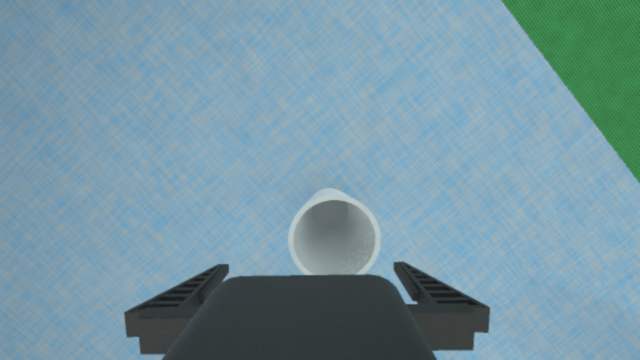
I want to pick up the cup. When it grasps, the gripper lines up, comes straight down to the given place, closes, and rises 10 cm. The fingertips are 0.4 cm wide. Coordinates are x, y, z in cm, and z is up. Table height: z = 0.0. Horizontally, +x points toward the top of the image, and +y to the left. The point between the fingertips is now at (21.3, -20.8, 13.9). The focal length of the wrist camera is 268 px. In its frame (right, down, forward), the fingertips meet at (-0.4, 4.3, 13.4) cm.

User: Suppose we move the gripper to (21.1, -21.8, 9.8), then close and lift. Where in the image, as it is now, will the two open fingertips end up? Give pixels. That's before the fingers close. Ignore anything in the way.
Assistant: (265, 243) and (391, 241)

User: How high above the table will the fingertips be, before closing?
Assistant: 9.8 cm

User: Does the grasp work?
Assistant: No
